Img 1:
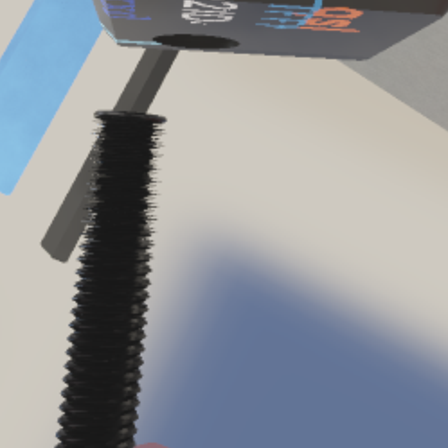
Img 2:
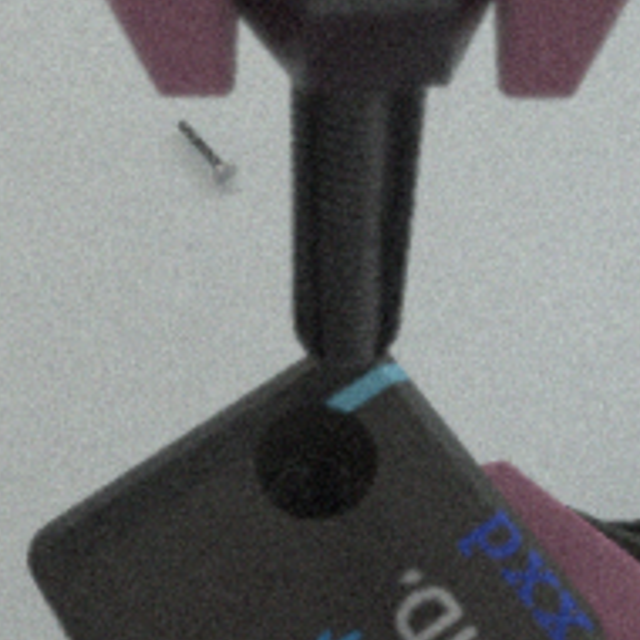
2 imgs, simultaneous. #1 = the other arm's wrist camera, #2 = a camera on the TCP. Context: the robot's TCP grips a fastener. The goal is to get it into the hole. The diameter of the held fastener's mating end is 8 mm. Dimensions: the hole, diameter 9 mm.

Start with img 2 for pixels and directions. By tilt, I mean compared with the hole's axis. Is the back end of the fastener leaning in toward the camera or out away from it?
away

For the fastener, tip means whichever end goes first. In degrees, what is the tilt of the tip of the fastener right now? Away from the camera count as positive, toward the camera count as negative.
-2°

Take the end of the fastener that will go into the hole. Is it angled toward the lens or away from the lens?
Toward the lens

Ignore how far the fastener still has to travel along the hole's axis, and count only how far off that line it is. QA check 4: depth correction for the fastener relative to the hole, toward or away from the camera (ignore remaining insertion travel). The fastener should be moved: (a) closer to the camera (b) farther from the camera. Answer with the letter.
a

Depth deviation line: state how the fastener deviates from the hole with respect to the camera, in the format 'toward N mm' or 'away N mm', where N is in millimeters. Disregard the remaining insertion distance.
away 7.7 mm

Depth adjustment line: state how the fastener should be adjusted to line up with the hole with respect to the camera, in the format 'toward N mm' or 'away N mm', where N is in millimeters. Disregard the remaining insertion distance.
toward 7.7 mm

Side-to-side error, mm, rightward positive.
2.3 mm
